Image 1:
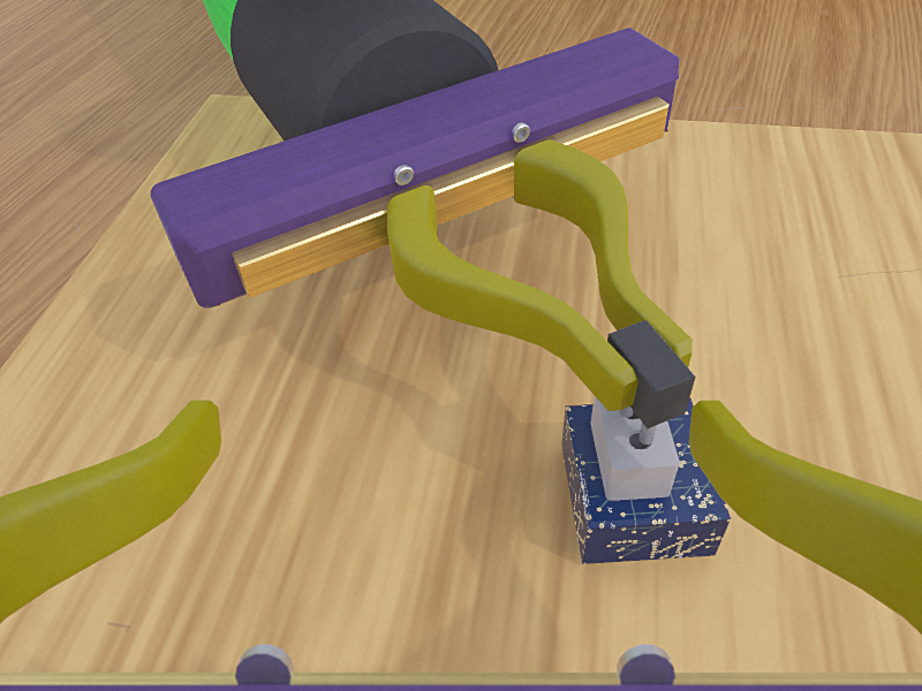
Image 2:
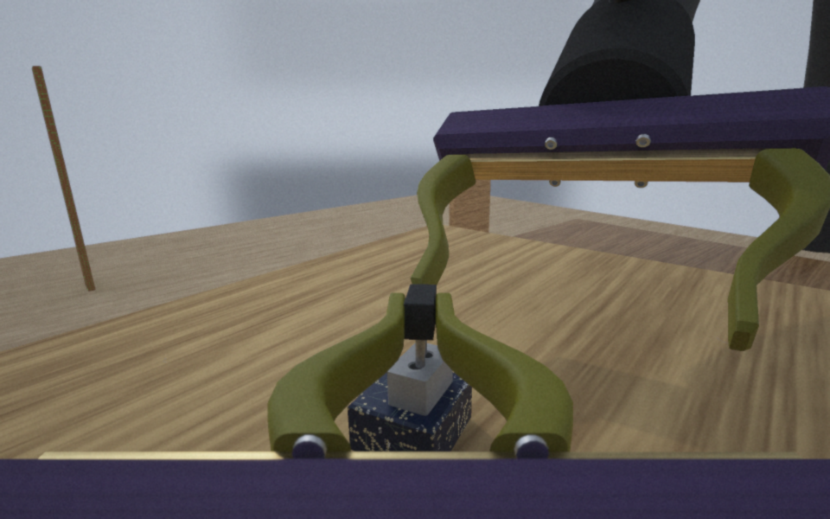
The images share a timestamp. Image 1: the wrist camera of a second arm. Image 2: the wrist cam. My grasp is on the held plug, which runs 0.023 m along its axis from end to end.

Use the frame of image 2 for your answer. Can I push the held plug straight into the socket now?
No. Twist the held plug 21° clockwise, as seen from its top. Then slide it straight in.
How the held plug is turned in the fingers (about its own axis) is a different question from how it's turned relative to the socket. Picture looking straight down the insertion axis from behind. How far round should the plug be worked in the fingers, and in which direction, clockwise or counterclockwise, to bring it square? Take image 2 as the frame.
5° counterclockwise
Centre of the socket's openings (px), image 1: (635, 424)
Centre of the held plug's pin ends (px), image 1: (635, 425)
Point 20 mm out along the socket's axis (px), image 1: (648, 365)
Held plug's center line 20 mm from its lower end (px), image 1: (648, 365)
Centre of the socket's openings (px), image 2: (421, 359)
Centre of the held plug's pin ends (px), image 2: (421, 359)
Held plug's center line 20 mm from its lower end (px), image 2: (421, 303)
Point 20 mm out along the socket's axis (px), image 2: (420, 304)
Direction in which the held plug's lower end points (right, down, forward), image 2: [0.01, 0.95, 0.30]
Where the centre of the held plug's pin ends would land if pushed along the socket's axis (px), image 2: (421, 359)
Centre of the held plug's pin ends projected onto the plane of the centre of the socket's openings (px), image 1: (635, 425)
